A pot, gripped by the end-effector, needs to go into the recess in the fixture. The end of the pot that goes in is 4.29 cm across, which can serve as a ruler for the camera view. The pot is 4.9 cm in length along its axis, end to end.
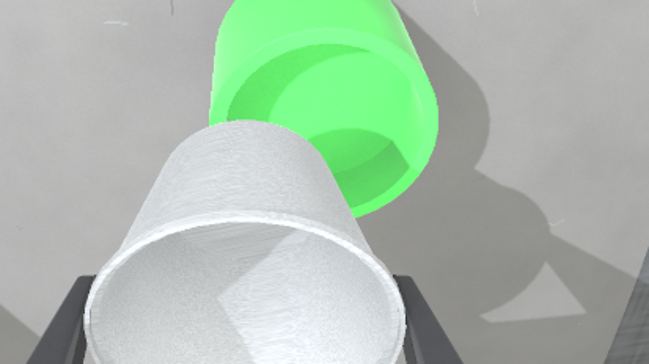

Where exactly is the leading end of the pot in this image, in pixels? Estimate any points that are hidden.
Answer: [245, 194]
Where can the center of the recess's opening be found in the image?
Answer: [325, 134]
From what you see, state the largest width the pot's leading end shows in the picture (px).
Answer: 173
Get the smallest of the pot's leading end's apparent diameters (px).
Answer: 138
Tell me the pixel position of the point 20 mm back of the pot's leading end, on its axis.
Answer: [245, 247]
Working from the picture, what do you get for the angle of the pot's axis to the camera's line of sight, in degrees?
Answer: 37
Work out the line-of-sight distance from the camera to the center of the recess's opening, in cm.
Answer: 20.9 cm
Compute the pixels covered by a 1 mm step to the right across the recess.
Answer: 3.6
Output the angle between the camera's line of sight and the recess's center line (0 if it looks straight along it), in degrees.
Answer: 33
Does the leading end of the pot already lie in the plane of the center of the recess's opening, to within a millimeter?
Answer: No
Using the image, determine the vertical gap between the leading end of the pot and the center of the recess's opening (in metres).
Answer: 0.0283
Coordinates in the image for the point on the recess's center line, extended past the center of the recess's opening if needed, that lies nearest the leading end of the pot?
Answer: [335, 195]
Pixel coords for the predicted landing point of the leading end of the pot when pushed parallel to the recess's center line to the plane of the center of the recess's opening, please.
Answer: [246, 132]
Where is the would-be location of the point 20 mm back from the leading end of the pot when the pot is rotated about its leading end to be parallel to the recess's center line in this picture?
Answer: [245, 247]
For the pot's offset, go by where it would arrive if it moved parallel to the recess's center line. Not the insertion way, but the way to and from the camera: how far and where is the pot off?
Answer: 2.6 mm too close to the camera
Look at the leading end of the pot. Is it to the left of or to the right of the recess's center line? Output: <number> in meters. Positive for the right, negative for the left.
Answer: -0.0219
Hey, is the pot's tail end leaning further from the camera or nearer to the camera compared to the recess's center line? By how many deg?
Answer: 1° nearer
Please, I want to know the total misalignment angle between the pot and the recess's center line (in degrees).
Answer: 1
